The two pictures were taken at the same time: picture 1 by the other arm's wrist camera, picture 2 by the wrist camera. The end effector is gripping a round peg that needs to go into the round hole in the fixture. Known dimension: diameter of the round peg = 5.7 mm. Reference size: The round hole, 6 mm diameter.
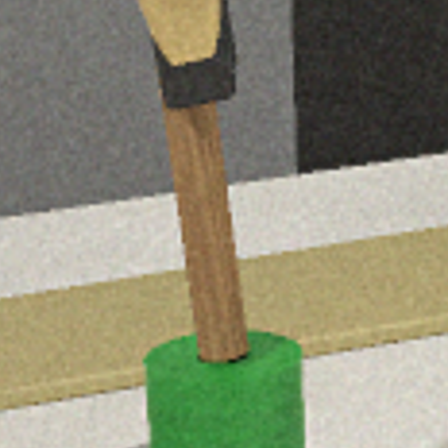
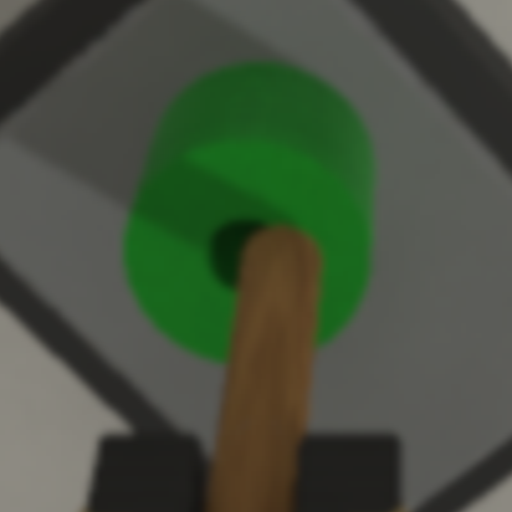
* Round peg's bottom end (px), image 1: (224, 352)
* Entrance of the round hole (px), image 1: (222, 355)
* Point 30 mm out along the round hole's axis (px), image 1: (208, 84)
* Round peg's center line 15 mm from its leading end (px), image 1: (205, 220)
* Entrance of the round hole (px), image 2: (247, 256)
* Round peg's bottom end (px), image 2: (282, 260)
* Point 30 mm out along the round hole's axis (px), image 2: (211, 464)
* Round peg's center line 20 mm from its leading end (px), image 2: (264, 415)
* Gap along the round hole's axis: 1.3 mm
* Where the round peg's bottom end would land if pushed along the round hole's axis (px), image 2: (283, 253)
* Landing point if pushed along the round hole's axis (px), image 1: (224, 363)

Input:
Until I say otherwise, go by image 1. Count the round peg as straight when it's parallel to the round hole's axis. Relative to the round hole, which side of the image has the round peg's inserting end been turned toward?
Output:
Right

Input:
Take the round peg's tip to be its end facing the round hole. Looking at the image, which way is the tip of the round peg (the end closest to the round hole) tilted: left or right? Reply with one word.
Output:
right

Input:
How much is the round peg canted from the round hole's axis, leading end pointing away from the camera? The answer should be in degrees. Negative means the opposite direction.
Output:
0

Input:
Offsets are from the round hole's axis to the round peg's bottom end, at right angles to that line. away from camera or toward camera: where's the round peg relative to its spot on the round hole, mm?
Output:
toward camera, 2.6 mm

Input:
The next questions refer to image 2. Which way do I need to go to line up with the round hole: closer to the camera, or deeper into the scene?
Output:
Deeper into the scene.

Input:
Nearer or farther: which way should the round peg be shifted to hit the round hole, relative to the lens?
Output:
Farther
